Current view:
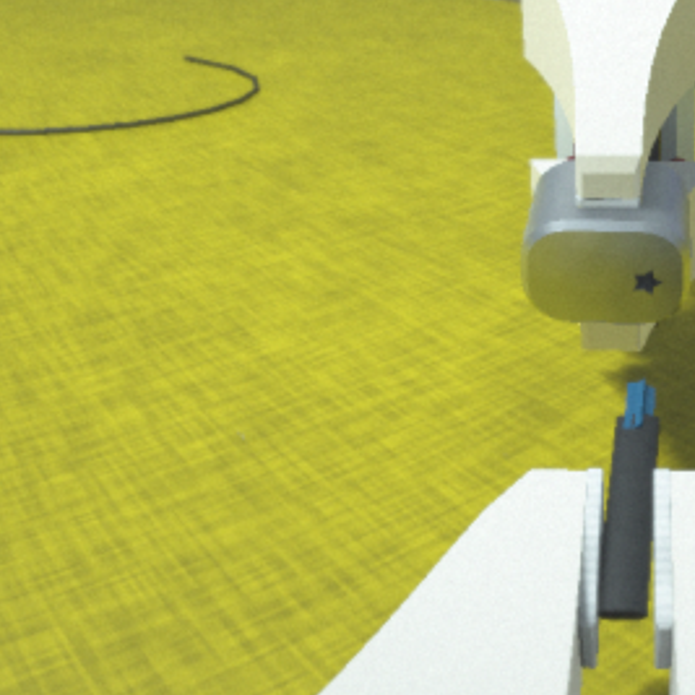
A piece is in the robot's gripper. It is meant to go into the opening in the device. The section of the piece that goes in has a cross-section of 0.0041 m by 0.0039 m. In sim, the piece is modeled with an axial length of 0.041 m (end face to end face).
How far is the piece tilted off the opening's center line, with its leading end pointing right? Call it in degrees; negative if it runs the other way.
2

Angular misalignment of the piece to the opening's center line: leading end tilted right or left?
right

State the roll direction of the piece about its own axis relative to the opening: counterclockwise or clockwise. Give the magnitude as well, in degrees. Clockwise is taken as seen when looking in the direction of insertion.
Unclear from this view: somewhere between 22° clockwise and 8° counterclockwise. I'd look again from closer, or from another side.

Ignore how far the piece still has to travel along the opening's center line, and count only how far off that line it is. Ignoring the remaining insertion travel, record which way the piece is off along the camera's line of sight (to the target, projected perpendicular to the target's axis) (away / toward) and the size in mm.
Away, 6.4 mm

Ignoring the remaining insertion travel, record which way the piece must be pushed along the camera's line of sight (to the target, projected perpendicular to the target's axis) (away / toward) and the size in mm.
Toward, 6.4 mm

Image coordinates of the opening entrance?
(646, 282)

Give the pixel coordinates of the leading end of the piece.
(640, 388)

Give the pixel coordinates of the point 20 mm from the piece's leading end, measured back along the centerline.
(632, 487)

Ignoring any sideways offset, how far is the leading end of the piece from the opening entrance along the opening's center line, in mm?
18.1 mm

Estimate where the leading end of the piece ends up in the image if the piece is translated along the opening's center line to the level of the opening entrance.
(643, 314)

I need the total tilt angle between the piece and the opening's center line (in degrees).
2
